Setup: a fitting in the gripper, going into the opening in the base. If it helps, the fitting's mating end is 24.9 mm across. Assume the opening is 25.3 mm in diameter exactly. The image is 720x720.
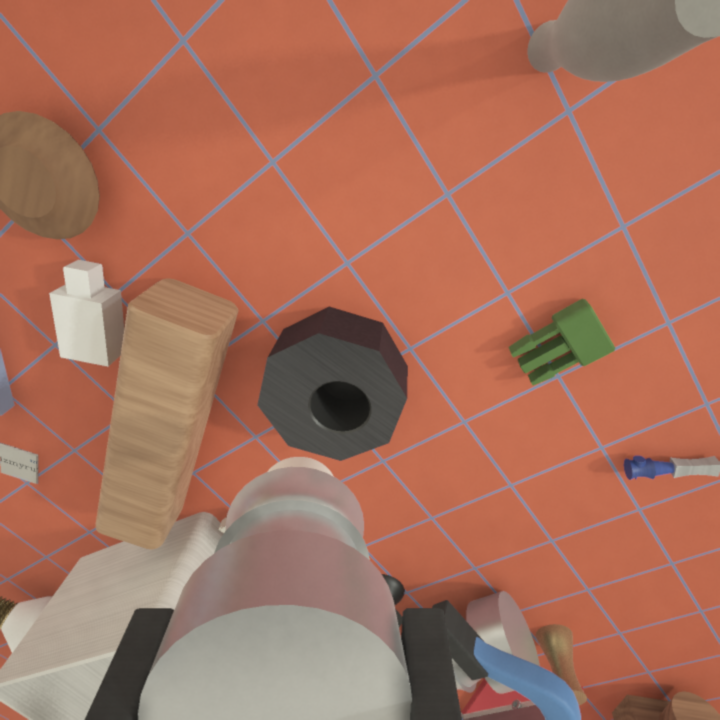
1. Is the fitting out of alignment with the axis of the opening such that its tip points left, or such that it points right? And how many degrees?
6° left
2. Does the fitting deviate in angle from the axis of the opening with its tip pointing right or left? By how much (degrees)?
6° left
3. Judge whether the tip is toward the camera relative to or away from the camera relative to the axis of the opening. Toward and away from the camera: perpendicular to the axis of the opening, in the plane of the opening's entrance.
Away
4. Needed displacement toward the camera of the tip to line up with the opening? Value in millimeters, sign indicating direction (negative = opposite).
2
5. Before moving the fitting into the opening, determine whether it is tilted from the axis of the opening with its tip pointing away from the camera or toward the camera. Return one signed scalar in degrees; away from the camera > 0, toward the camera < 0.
17
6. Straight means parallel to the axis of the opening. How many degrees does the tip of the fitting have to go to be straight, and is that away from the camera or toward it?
17°, toward the camera
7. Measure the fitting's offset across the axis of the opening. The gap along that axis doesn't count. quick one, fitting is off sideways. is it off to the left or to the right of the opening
to the left
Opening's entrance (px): [339, 408]
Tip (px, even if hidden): [299, 484]
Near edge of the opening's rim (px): [346, 383]
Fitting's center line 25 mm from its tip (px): [295, 529]
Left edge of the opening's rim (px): [310, 400]
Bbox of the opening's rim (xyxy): [309, 382, 369, 432]
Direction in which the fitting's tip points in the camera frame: [-0.08, -0.25, 0.96]
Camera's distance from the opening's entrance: 20.0 cm
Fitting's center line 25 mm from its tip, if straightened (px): [281, 546]
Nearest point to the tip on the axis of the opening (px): [321, 486]
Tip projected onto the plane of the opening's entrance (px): [322, 407]
